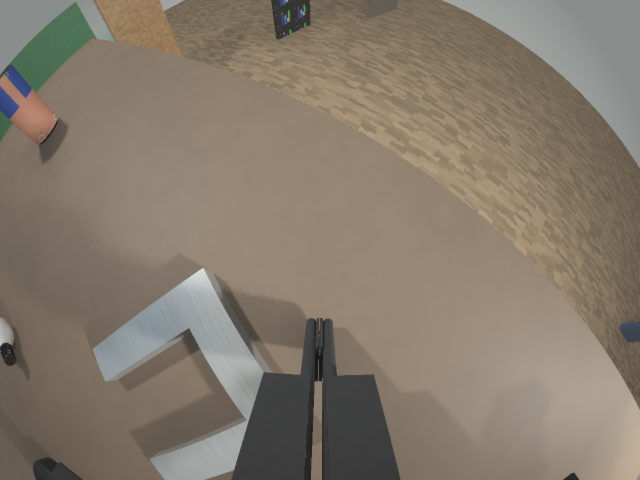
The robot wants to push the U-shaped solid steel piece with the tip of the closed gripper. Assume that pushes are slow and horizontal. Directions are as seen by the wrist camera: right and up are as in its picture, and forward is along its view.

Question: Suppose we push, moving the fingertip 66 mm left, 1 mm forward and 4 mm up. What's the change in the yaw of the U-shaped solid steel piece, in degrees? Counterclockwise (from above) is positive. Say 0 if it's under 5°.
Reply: 23

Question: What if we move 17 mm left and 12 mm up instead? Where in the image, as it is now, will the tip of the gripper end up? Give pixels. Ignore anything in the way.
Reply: [282, 309]

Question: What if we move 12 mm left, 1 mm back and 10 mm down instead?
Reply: [293, 355]

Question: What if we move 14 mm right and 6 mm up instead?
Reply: [350, 322]

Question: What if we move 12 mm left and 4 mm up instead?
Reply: [294, 326]
